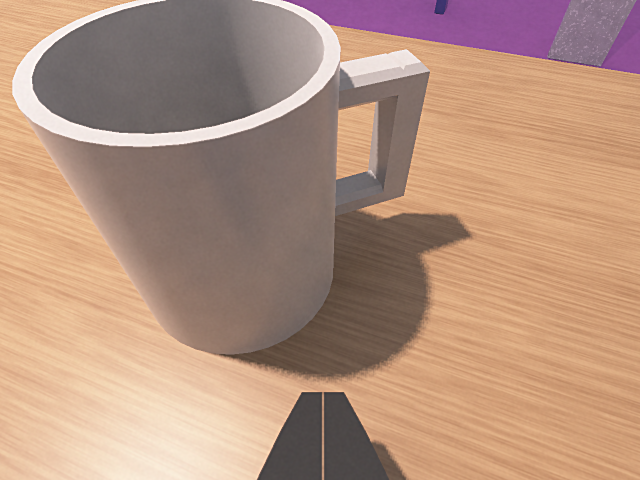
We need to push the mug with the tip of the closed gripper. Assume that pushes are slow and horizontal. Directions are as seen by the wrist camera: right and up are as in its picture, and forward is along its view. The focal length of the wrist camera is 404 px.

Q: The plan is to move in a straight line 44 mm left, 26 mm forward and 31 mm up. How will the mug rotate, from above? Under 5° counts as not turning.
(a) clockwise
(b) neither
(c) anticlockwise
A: a

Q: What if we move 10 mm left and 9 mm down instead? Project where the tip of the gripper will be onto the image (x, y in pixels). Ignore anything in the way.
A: (280, 451)

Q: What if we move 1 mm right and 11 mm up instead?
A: (326, 363)

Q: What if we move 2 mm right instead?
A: (331, 412)

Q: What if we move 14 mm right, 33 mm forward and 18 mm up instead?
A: (366, 311)

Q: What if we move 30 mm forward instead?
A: (322, 371)

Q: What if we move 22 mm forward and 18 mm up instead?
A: (322, 318)
